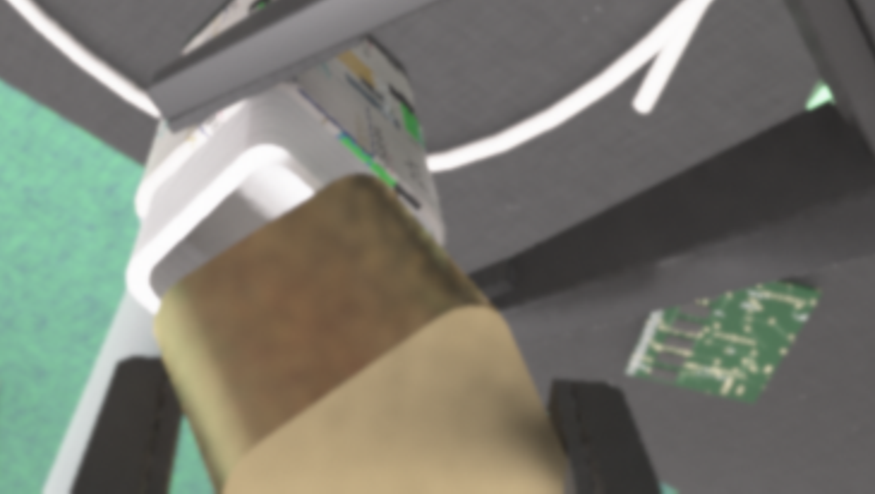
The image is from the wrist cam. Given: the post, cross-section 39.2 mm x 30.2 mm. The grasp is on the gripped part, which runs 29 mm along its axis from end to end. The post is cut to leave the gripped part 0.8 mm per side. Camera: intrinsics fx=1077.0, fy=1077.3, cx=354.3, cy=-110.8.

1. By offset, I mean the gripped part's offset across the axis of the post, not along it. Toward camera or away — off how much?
1.5 mm away from the camera.
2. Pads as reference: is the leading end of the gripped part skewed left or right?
left
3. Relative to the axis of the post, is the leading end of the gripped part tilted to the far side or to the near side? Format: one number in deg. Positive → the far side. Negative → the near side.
-4
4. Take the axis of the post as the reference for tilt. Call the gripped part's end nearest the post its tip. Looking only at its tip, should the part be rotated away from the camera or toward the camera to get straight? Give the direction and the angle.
Away from the camera, 4°
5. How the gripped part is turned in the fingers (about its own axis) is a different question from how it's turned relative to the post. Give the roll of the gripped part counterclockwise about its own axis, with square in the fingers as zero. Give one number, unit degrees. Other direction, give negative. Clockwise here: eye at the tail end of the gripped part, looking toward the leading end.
+28
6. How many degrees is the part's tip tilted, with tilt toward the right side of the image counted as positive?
-21°
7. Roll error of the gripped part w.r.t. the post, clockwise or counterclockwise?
clockwise
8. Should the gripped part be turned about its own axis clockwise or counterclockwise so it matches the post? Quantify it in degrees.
21° counterclockwise
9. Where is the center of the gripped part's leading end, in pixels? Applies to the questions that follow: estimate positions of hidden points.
(322, 343)
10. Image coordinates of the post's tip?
(291, 295)
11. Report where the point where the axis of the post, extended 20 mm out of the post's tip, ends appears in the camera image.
(289, 389)
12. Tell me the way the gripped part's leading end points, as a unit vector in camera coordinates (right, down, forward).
[-0.40, -0.26, 0.88]
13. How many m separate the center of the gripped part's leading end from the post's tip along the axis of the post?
0.0088 m
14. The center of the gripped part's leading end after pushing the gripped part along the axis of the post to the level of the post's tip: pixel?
(321, 304)
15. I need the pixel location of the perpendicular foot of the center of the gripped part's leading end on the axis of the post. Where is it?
(290, 333)
